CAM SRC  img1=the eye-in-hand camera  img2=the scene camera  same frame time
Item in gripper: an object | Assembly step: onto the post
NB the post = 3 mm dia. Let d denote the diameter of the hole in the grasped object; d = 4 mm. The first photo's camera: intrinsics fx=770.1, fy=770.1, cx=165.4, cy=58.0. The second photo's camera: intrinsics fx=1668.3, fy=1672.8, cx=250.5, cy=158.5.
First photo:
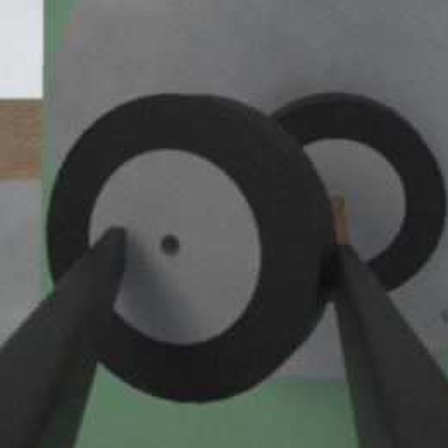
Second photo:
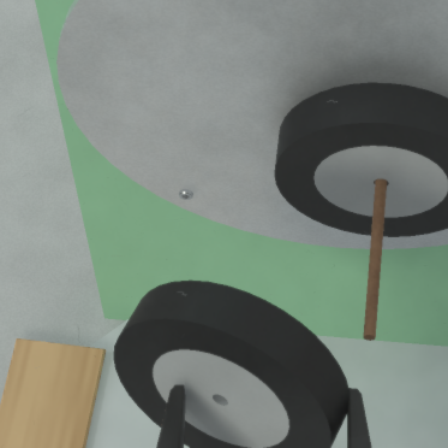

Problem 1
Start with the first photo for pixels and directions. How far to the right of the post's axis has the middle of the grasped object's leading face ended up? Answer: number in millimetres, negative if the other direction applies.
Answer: -30
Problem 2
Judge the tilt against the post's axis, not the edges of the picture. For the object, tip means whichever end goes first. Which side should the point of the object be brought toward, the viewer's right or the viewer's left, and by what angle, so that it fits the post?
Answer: The viewer's left, 18°
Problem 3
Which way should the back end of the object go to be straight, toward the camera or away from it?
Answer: Away from the camera, by 9°.
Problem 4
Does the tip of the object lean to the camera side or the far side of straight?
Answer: It leans to the far side, by 9°.
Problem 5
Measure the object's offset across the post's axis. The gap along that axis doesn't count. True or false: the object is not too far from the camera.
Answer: True
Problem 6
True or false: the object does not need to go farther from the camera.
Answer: False
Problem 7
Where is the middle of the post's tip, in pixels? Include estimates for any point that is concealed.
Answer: [345, 270]
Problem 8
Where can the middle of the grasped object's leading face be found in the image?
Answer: [198, 234]
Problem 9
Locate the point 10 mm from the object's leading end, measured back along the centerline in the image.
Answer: [176, 243]
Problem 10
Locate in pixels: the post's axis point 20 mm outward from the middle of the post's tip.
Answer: [351, 314]
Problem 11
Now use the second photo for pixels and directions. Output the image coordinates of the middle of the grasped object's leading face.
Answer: [242, 359]
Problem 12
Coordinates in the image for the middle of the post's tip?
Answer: [369, 337]
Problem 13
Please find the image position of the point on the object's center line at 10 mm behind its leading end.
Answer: [224, 391]
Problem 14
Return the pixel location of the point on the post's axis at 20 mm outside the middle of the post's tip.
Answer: [363, 412]
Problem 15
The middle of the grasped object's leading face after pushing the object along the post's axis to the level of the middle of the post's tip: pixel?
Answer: [248, 309]
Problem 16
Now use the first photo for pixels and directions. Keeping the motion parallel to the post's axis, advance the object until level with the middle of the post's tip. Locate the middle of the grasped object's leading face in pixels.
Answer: [207, 212]
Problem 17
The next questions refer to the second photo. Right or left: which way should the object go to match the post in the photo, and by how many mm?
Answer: Right, 30 mm
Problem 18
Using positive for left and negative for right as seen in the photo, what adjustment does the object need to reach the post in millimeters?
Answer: -30 mm
